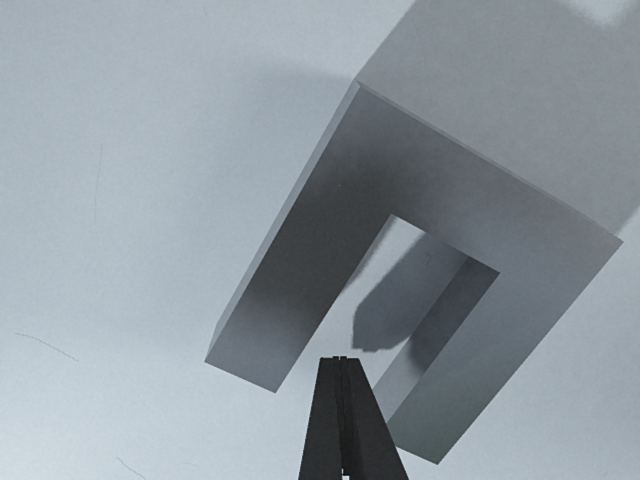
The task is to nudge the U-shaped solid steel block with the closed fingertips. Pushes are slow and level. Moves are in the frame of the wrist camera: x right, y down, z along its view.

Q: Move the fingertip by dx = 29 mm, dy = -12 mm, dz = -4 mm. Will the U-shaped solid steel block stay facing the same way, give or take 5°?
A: No

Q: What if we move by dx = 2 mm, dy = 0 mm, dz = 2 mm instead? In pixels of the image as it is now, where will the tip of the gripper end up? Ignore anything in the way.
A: [343, 374]

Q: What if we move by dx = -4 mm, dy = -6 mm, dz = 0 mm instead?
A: [324, 356]
